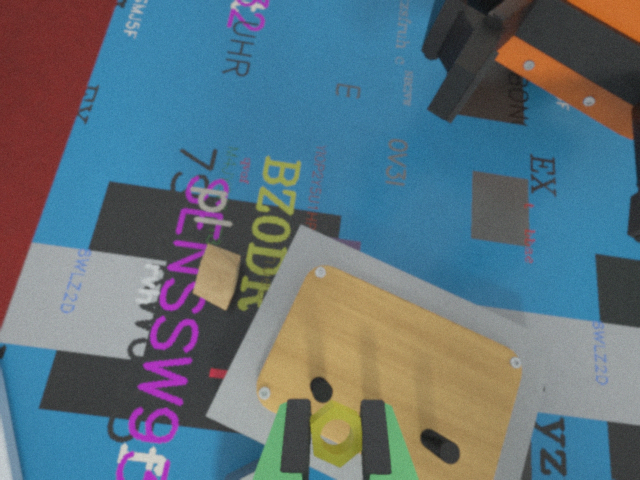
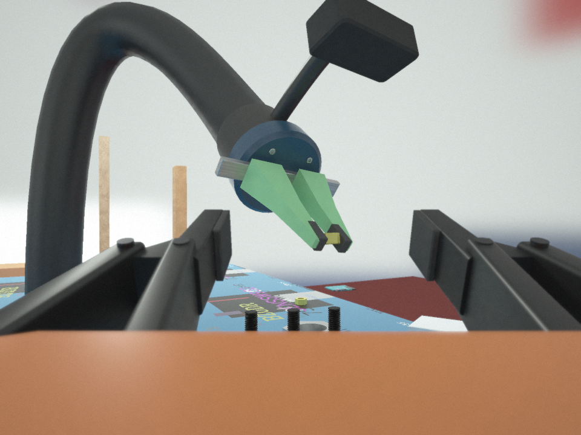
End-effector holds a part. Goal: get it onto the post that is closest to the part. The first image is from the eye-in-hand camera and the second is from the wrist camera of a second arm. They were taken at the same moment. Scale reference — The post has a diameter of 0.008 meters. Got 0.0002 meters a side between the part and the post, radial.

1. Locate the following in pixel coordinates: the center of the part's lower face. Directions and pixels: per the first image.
[334, 427]
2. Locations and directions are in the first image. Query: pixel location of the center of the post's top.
[322, 392]
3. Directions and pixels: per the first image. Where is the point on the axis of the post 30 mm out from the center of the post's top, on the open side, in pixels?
[330, 404]
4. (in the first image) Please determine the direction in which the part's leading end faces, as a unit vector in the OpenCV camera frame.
[-0.07, 0.15, 0.99]
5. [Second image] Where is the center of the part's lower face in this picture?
[329, 244]
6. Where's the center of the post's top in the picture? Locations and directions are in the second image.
[334, 307]
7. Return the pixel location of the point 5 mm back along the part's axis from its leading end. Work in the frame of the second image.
[328, 236]
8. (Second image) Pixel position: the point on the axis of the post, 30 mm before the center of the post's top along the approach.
[334, 259]
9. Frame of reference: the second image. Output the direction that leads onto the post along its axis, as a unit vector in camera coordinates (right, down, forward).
[0.00, 1.00, 0.00]
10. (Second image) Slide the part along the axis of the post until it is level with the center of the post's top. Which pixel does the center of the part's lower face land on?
[329, 306]
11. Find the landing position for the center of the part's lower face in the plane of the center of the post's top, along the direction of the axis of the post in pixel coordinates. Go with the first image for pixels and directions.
[323, 405]
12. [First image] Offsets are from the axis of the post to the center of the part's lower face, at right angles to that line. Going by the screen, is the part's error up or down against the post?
The error is down on the screen.
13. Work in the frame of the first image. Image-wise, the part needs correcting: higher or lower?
Higher
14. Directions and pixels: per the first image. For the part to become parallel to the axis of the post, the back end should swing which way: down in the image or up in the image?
up
